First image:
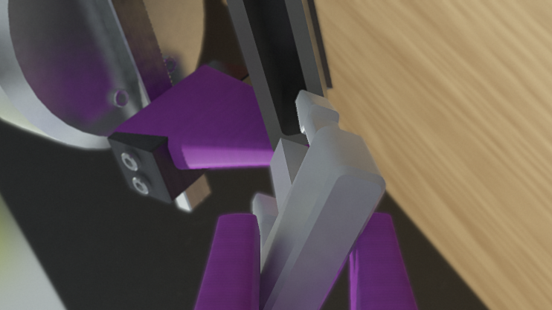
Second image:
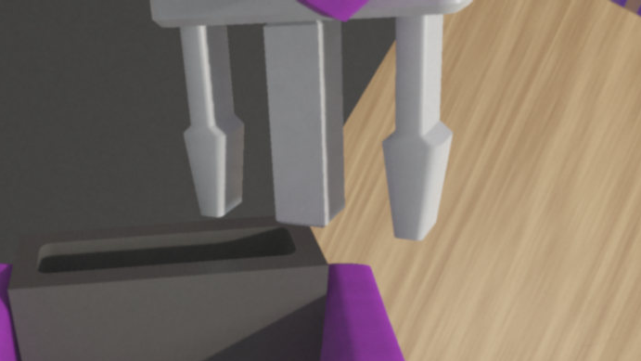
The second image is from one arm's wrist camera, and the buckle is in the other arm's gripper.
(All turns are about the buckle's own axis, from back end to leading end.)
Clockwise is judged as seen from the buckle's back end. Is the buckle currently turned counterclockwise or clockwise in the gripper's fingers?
Clockwise
